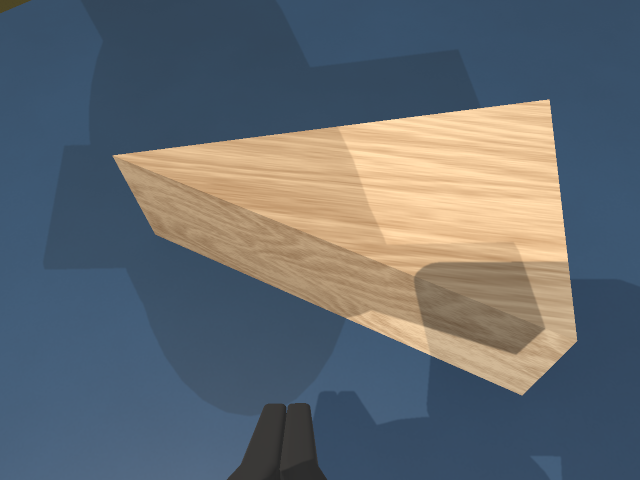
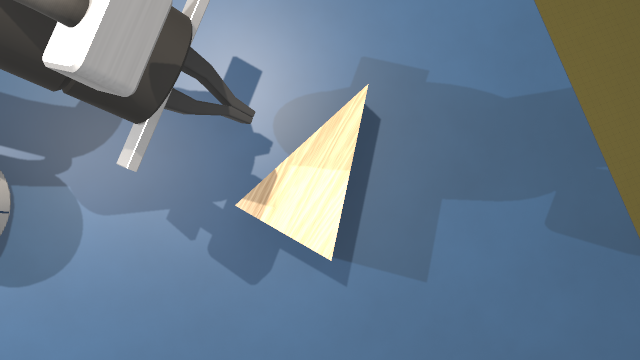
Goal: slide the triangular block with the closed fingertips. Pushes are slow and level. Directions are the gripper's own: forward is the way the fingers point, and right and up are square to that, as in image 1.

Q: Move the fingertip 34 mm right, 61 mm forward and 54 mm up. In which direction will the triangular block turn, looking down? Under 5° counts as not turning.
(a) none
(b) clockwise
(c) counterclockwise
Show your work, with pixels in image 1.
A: The push goes from [288, 432] to [413, 135].
In image 1, it goes mostly up.
The center of mass is at [394, 228]. Projected to the push's height, it's at [398, 205].
The push's line passes left of the center of mass.
Pushing up, left of the center of mass, turns it clockwise.
Answer: b
